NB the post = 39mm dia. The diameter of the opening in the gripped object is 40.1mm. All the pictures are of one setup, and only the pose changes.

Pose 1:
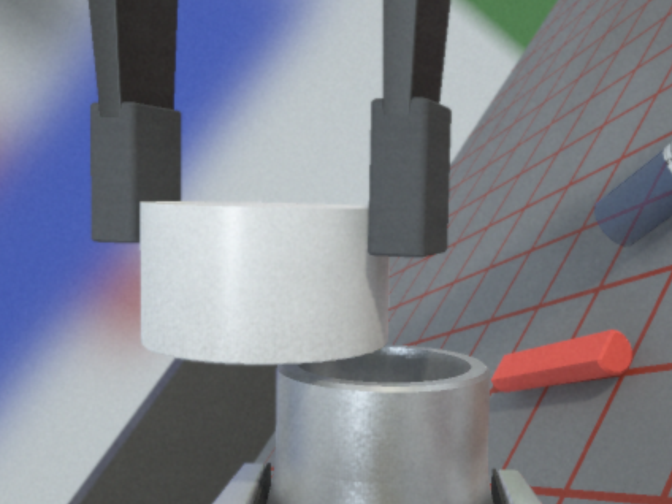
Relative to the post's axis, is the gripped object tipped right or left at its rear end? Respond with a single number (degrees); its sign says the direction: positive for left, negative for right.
0
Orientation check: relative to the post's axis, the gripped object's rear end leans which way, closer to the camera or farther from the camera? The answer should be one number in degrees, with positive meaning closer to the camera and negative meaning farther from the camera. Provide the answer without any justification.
0
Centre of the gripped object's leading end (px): (266, 339)
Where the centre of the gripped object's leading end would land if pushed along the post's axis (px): (266, 359)
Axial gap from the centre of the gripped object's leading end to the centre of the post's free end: 3.6 mm

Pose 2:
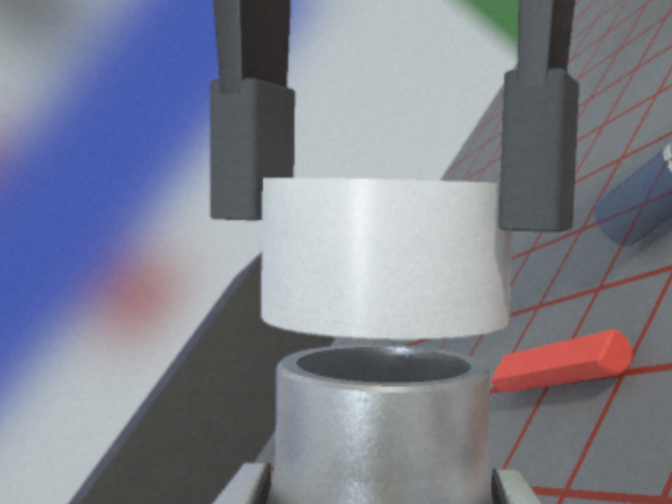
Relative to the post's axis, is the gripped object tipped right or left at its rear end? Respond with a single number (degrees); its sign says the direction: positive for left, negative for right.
0
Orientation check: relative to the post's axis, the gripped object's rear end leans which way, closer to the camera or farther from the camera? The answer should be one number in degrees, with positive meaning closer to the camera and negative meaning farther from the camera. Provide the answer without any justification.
0
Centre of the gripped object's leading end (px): (385, 318)
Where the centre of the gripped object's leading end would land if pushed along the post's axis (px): (384, 363)
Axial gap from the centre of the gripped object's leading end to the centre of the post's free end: 8.3 mm

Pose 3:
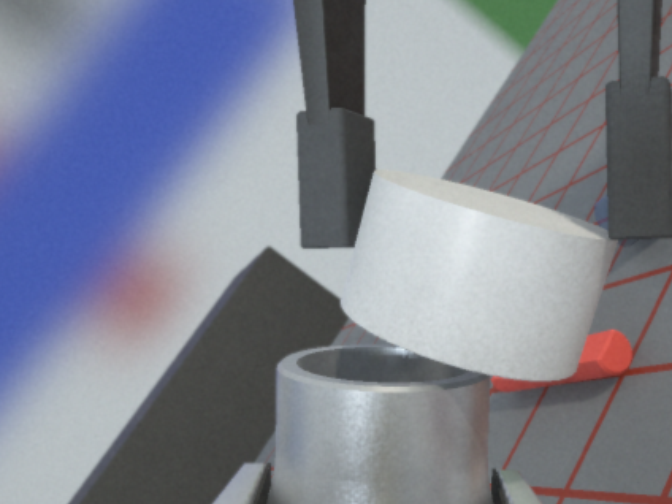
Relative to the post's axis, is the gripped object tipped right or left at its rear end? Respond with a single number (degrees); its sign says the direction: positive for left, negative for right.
-14
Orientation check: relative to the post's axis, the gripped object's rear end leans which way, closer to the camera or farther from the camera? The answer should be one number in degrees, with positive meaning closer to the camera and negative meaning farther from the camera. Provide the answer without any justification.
6
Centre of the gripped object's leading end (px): (457, 332)
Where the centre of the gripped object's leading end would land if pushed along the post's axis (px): (456, 362)
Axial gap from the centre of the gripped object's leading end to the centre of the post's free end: 5.7 mm

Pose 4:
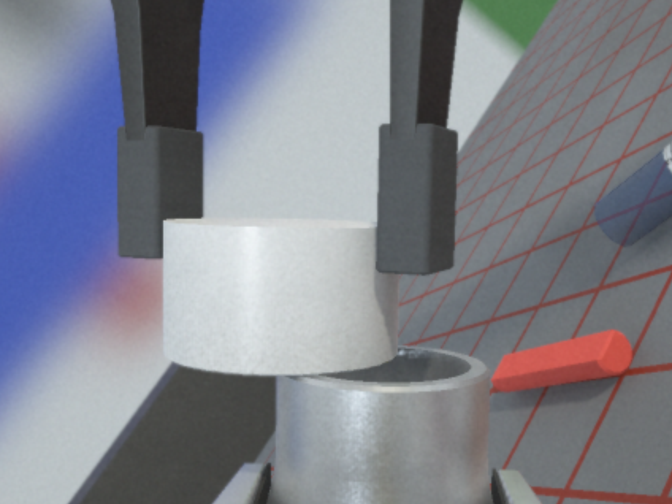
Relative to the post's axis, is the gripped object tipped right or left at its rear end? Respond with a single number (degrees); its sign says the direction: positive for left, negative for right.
0
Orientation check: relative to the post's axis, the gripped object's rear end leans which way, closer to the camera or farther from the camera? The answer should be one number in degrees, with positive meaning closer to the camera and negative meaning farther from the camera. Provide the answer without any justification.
0
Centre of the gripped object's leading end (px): (282, 350)
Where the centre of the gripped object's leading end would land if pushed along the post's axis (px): (282, 351)
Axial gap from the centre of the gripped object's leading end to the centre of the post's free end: 0.1 mm

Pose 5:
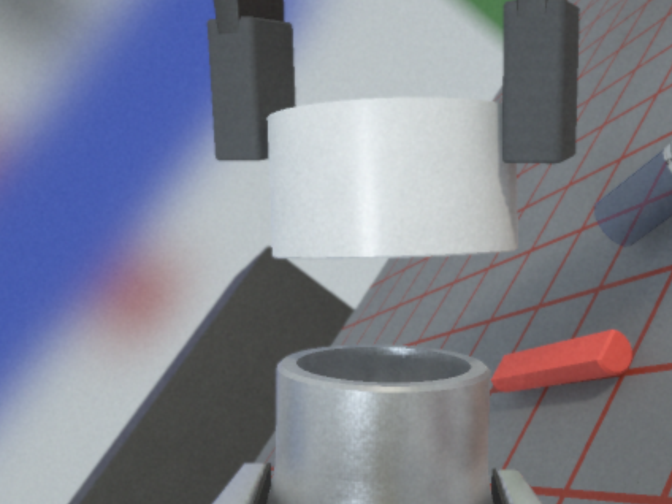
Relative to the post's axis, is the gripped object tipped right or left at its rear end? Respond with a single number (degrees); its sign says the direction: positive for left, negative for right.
3
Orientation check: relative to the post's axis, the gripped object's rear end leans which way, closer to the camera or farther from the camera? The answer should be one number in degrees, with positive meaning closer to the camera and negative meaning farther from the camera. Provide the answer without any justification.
-2
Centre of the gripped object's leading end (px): (395, 253)
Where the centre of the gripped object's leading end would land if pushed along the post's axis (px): (392, 361)
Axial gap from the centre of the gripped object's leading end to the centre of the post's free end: 20.1 mm

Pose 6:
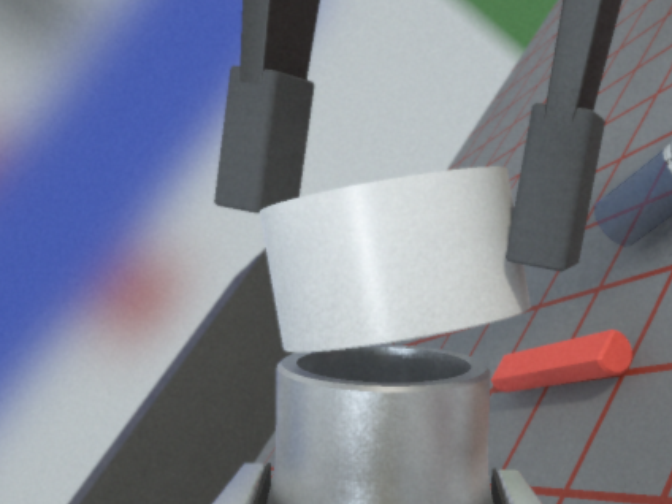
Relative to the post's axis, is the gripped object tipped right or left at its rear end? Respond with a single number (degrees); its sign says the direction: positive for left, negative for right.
11
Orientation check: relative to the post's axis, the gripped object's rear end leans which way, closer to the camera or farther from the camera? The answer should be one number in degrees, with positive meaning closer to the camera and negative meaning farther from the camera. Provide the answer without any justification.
-4
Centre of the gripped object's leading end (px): (406, 327)
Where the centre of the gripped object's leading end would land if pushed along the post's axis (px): (405, 365)
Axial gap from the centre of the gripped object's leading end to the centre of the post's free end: 7.0 mm

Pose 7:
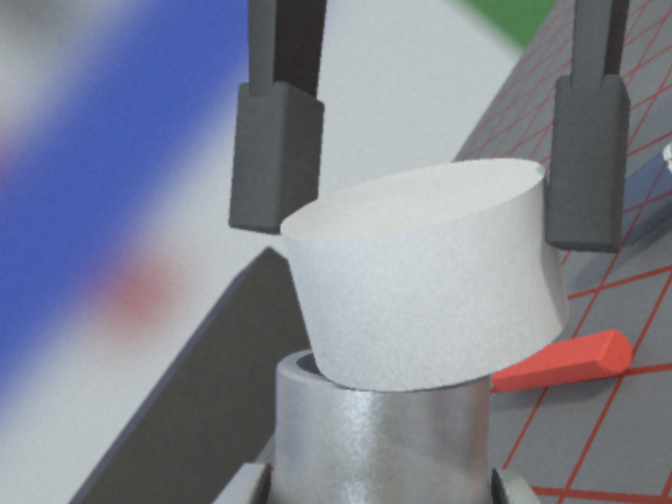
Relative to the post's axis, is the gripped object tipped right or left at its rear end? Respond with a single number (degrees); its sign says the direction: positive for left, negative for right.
14
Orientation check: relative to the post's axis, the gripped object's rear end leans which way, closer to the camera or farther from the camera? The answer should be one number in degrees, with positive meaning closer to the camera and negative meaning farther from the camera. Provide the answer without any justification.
13
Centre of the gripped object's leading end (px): (440, 331)
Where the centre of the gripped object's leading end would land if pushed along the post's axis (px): (439, 371)
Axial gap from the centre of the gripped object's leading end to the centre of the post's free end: 7.1 mm

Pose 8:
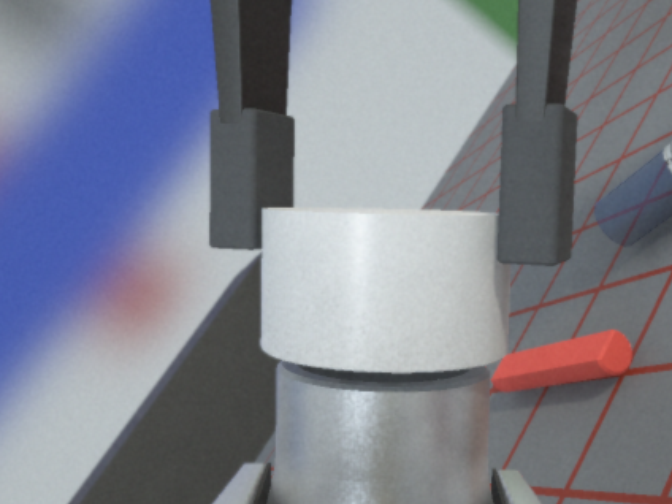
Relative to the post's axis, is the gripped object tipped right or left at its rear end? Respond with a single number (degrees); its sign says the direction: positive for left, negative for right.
0
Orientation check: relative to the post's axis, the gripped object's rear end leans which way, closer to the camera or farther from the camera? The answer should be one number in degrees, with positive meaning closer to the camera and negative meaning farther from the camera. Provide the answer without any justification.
0
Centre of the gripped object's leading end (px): (384, 347)
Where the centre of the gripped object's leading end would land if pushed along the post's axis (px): (383, 363)
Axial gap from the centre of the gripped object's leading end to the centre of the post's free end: 3.0 mm
